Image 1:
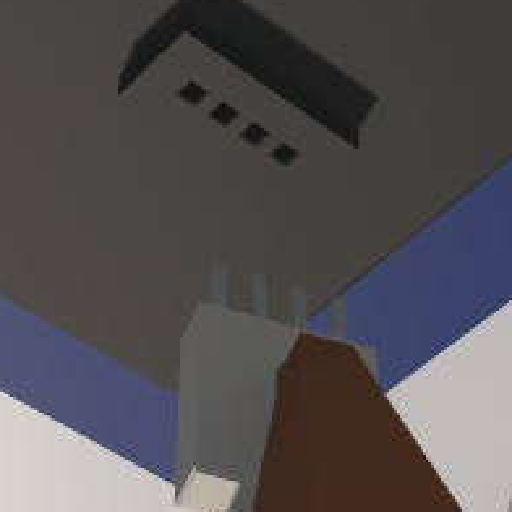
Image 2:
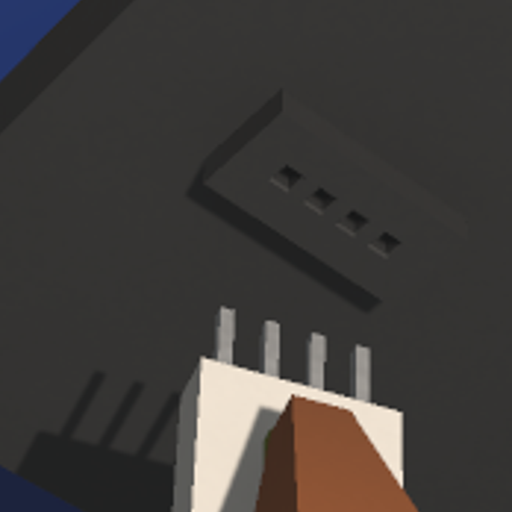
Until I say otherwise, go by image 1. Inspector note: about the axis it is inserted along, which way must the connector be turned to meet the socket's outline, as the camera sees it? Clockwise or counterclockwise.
clockwise

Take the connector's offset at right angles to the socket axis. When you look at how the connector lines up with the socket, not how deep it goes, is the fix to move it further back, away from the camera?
No

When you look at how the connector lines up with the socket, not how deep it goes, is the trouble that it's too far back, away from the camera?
Yes

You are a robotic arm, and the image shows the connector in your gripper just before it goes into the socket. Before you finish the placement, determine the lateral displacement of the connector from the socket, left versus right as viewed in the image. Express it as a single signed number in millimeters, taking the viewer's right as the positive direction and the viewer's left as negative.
+3.6 mm

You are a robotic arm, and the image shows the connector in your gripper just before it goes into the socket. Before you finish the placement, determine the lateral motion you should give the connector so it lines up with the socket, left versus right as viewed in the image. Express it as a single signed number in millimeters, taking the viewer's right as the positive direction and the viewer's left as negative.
-3.6 mm
